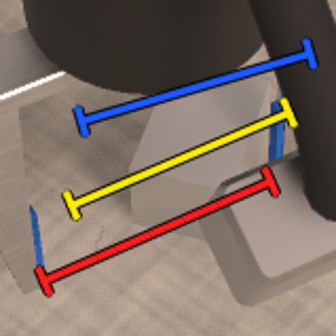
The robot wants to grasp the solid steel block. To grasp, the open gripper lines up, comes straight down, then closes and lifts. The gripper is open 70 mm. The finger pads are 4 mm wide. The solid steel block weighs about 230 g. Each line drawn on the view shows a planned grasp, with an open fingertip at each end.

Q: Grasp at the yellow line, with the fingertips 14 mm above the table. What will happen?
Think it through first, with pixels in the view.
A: Open fingertips: [71, 205] and [288, 112]
Way in: clear.
The fingers overlap it by 10 mm from their tips.
Width at the pads: 40 mm
Once gripped, the pads press on it about 25° from head-on.
Weight: about 230 g
Center of mass: [201, 152], 1 mm horizontally from the middle of where it's gripped
The pads can hold that.
Answer: It's held firmly, and lifts cleanly.
